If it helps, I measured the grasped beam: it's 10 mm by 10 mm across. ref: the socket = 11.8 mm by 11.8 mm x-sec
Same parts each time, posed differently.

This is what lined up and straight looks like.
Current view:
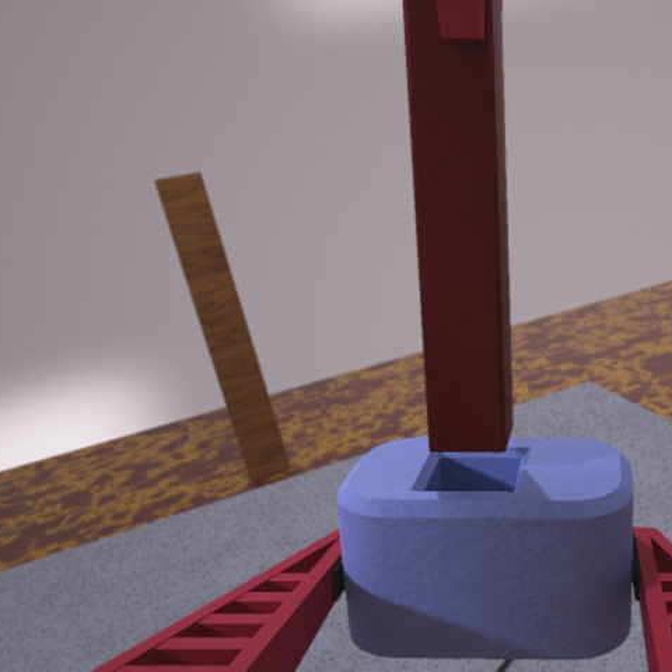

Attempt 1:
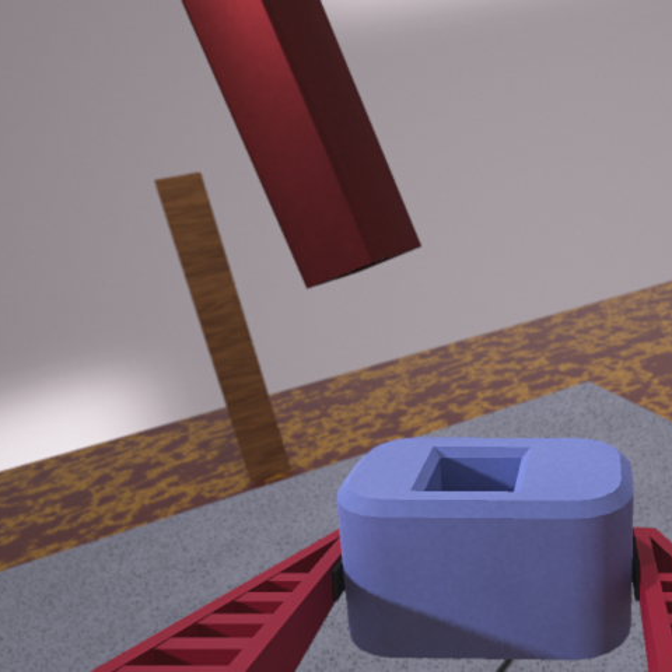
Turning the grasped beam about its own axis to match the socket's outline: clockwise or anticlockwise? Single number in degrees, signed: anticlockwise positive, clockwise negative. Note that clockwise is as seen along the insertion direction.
17
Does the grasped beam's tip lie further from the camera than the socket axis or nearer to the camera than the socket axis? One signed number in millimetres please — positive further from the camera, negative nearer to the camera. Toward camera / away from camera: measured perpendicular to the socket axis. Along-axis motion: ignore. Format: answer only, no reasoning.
-9.3
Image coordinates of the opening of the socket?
(474, 467)
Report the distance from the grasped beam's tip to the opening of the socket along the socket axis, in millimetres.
29.7 mm

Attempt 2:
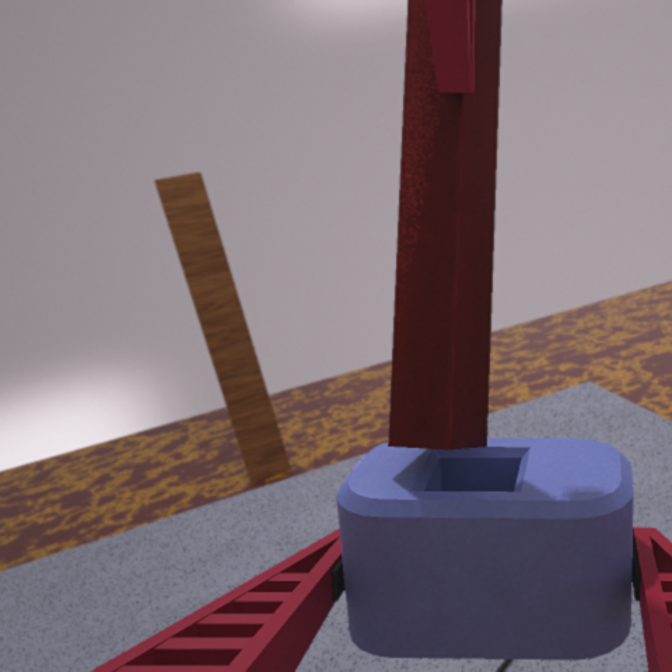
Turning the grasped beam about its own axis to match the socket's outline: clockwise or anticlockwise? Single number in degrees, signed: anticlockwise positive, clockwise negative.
23
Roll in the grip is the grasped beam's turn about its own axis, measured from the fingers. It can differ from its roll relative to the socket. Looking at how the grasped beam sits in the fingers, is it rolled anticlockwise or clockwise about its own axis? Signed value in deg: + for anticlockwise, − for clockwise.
-23
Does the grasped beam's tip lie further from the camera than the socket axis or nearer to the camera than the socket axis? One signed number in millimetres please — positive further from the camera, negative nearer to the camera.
2.2
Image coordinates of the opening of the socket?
(474, 467)
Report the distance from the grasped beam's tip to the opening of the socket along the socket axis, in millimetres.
2.5 mm

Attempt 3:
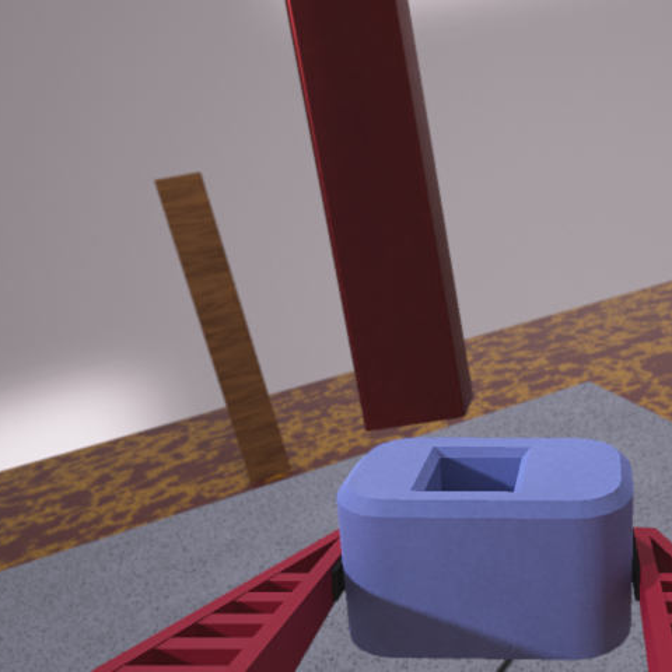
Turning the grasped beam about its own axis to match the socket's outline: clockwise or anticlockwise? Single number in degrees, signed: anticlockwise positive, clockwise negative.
-4
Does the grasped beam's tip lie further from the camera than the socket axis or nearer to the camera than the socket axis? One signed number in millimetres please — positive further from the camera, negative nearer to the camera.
-20.1
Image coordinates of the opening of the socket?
(474, 467)
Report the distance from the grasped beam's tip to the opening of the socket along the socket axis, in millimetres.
15.9 mm
